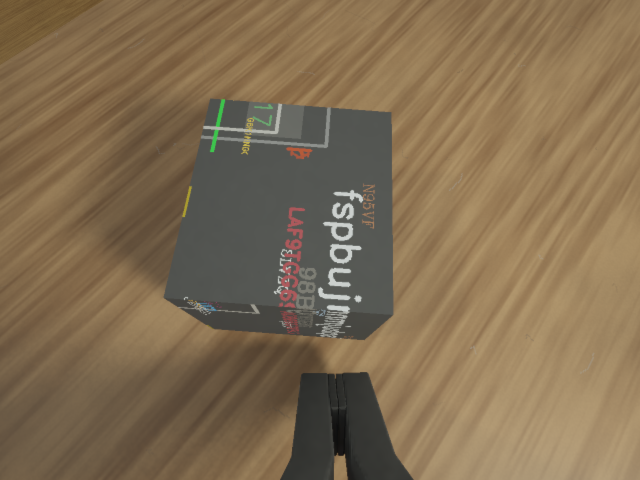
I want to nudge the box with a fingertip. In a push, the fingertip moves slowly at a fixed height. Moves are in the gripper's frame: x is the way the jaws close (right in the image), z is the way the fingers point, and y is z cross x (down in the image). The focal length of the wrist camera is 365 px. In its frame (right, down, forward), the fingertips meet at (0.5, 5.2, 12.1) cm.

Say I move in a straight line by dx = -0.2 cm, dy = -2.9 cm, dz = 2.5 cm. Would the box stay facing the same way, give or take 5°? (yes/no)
no

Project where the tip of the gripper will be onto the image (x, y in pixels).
(326, 284)

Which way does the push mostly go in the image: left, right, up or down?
up

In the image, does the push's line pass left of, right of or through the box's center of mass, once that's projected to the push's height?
Right of it

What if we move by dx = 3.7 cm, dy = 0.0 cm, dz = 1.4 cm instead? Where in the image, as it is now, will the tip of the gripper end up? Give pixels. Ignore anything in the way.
(432, 367)

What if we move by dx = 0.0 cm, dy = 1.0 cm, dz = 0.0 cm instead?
(333, 419)
